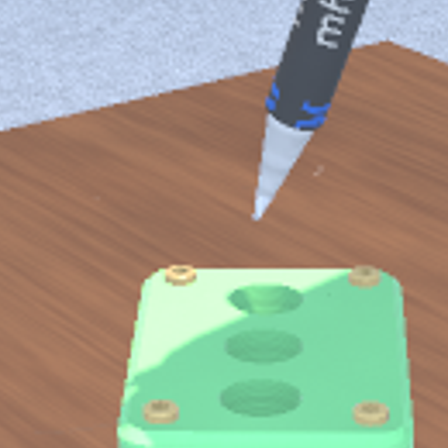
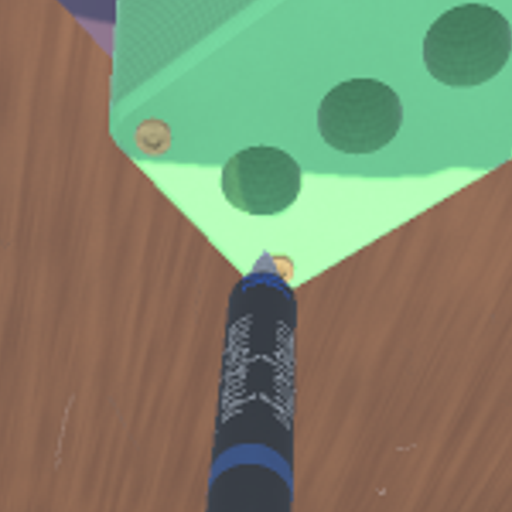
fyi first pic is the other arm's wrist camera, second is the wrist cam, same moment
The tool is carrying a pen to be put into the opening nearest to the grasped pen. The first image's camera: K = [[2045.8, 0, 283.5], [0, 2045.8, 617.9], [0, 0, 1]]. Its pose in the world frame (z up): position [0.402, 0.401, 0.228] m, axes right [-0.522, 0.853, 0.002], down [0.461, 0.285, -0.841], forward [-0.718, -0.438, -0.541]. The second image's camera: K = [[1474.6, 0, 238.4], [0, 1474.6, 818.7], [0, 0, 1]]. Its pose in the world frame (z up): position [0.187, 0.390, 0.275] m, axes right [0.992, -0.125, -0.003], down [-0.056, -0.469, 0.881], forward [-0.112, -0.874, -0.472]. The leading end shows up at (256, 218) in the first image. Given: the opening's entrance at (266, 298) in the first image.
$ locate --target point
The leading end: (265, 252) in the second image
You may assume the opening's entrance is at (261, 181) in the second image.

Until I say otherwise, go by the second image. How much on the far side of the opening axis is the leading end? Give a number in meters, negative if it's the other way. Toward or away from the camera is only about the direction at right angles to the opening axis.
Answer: 0.001

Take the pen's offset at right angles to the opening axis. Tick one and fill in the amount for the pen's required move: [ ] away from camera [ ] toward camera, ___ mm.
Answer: Toward camera, 1 mm

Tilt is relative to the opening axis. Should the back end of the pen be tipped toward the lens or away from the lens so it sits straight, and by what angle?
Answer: Away from the lens, 21°

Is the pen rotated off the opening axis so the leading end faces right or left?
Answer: right

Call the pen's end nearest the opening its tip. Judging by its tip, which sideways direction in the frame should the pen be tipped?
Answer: Left
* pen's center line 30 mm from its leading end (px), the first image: (324, 31)
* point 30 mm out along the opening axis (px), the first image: (265, 92)
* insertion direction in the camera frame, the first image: [0.00, 0.84, 0.54]
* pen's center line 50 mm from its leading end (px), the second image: (254, 428)
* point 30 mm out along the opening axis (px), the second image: (262, 347)
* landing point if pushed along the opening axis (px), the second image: (265, 189)
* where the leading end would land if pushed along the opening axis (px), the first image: (256, 297)
